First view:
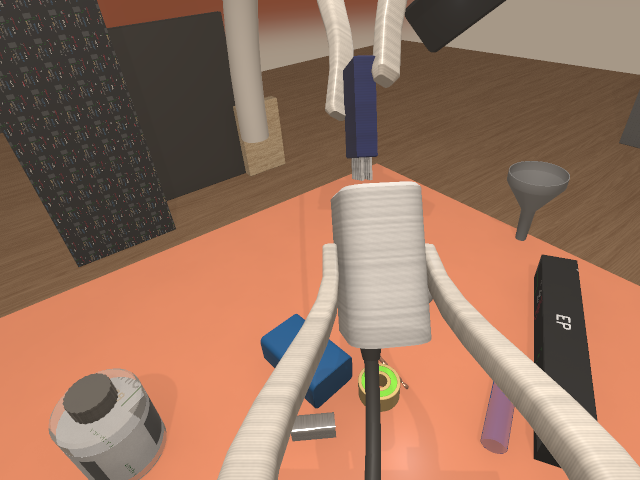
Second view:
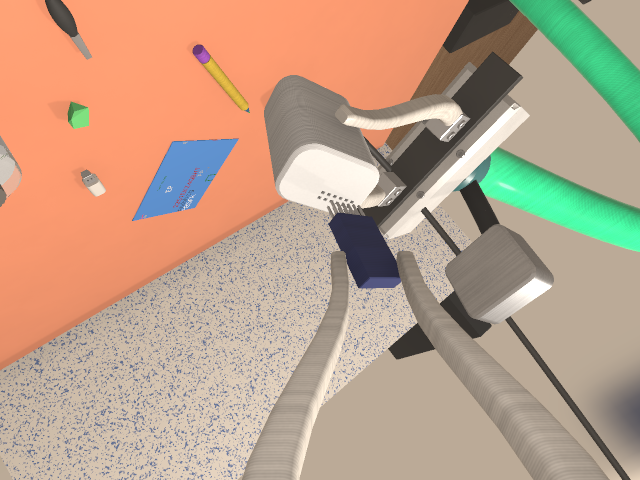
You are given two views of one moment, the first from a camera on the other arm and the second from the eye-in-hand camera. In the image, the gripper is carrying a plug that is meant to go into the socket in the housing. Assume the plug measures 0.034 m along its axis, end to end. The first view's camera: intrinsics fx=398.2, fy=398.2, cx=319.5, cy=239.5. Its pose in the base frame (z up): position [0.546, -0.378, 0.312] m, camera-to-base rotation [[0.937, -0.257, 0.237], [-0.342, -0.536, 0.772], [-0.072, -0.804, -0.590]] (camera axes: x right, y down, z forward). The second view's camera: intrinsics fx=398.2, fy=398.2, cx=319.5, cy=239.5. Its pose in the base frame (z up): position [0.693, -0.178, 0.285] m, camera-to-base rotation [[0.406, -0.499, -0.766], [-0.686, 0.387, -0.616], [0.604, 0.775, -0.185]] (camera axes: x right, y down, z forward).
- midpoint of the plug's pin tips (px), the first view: [361, 179]
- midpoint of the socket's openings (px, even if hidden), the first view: [360, 188]
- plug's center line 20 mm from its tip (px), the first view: [359, 111]
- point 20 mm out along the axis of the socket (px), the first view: [355, 125]
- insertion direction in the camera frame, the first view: [0.07, 1.00, -0.01]
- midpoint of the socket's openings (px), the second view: [335, 200]
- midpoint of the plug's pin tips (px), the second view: [343, 206]
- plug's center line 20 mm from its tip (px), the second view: [365, 249]
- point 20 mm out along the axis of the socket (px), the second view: [347, 240]
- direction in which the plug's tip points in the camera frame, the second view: [-0.34, -0.78, 0.53]
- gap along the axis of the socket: 2.3 mm
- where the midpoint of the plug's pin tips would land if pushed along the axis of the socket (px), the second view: [342, 201]
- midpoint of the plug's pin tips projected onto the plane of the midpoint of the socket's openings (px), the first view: [362, 187]
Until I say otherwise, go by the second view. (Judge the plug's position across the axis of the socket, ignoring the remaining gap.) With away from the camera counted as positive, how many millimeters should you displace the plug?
-1.8 mm
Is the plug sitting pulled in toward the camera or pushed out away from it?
Pushed out away from the camera, 1.8 mm.
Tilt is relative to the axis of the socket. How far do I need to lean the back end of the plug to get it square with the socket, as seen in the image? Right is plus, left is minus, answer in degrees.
-8°
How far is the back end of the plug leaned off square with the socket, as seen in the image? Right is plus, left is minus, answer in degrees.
8°
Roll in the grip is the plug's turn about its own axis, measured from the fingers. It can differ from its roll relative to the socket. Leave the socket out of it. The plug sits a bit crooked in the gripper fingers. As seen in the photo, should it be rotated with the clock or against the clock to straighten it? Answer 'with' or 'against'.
against
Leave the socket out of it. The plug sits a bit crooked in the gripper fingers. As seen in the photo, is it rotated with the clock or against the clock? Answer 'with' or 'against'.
with
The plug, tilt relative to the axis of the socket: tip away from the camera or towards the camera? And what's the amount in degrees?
9 deg towards
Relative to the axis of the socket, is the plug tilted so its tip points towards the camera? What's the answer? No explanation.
yes
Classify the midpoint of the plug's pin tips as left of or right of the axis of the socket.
right
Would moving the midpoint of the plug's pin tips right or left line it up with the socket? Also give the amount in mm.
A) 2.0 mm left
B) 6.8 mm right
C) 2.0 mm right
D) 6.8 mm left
A
